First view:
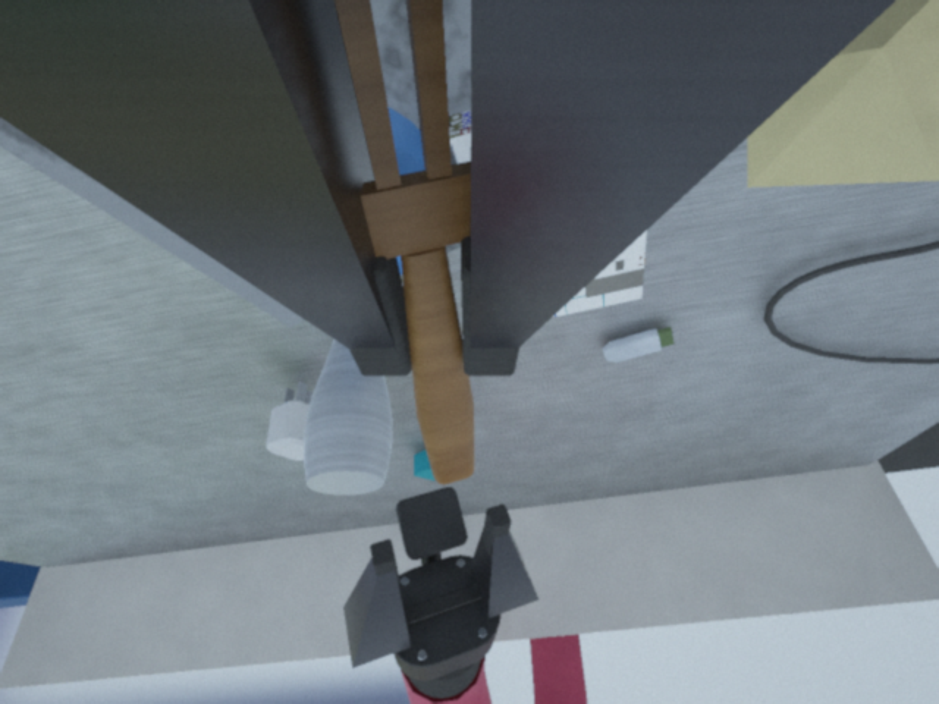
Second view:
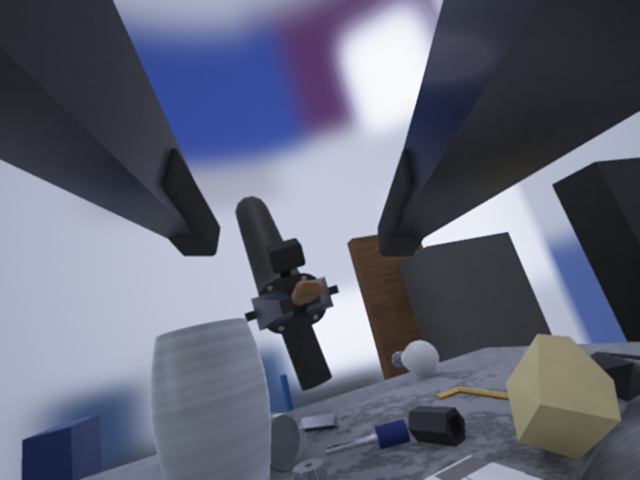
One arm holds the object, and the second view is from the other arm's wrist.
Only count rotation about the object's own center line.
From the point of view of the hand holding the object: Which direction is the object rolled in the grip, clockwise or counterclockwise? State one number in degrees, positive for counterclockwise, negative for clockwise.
16

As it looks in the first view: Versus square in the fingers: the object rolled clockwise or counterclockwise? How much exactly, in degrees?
counterclockwise, 16°

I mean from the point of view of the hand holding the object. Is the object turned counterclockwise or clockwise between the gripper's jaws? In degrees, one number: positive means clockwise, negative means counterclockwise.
-16
